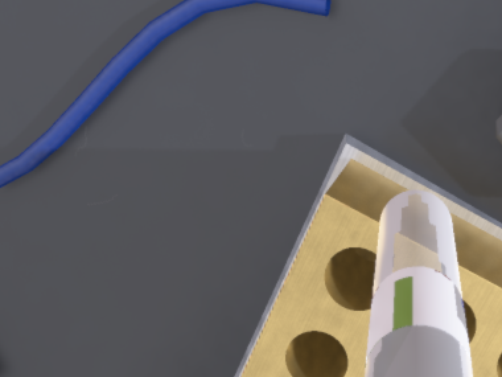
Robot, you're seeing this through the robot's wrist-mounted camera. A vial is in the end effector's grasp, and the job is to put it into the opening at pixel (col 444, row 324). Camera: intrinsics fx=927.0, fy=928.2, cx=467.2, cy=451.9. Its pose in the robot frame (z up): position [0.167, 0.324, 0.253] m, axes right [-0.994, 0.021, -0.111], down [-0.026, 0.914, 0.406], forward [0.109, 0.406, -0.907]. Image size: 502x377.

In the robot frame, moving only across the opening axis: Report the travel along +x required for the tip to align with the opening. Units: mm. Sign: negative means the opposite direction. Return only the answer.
-4.0

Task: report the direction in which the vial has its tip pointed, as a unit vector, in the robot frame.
[0.16, -0.11, -0.98]

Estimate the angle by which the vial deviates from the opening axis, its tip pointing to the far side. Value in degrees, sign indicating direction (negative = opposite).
-2

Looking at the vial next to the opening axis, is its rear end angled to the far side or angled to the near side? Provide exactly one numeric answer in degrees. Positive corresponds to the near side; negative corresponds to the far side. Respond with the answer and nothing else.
-2

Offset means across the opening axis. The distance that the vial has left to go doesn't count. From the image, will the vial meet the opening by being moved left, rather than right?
No

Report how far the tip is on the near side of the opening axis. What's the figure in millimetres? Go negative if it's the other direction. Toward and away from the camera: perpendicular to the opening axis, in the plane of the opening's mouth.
28.2

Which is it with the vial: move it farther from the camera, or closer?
Move it farther from the camera, 28.2 mm.

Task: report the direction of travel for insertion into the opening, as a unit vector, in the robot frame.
[0.09, -0.05, -0.99]

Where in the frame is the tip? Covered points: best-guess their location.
(416, 224)

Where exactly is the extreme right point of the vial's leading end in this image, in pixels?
(447, 230)

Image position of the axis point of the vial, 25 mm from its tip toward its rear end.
(416, 263)

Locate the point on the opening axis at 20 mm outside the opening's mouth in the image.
(441, 353)

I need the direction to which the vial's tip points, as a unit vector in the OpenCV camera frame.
[-0.05, -0.50, 0.86]

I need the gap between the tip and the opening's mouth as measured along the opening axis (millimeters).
21.7

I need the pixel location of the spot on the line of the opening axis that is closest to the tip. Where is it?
(440, 356)

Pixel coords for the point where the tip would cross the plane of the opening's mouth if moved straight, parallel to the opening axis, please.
(422, 202)
